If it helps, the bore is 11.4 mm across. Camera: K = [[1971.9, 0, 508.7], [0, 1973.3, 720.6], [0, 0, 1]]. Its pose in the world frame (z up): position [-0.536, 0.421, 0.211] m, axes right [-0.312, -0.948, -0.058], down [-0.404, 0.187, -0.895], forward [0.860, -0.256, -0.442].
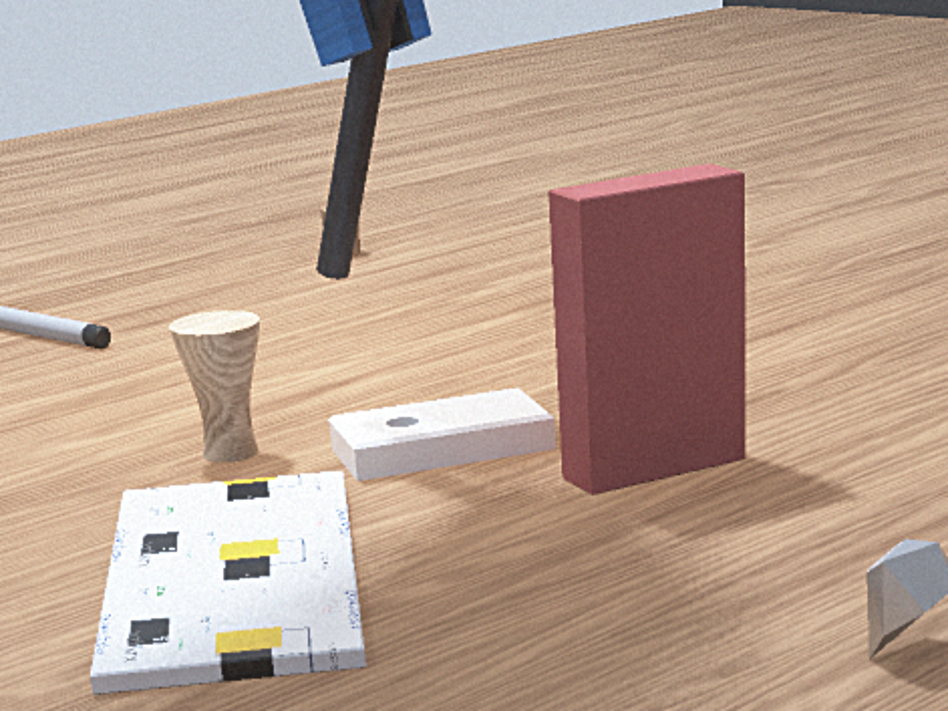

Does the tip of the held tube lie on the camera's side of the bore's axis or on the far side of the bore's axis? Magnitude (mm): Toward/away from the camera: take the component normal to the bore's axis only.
Far side, 21.3 mm
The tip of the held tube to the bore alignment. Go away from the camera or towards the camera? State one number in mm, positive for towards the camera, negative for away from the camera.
21.3
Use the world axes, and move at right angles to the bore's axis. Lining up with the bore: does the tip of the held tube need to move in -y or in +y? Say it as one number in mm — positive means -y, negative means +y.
13.0
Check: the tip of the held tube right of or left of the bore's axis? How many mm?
Left, 18.3 mm
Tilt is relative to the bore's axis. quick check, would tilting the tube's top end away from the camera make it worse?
no
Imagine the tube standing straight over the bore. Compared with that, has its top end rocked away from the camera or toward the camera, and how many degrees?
Toward the camera, 16 degrees.
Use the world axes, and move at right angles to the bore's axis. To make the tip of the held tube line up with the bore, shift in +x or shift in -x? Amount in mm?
-x, 24.9 mm
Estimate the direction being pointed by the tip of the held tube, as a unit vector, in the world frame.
[0.31, 0.18, -0.93]
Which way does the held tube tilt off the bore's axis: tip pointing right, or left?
Left
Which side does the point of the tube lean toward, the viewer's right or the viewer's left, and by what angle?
The viewer's left, 14°
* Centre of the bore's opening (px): [402, 422]
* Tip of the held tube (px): [332, 270]
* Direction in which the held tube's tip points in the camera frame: [-0.21, 0.74, 0.63]
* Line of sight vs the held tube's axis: 62°
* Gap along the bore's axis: 46.9 mm
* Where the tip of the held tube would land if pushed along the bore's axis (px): [346, 407]
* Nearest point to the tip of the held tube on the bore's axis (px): [390, 281]
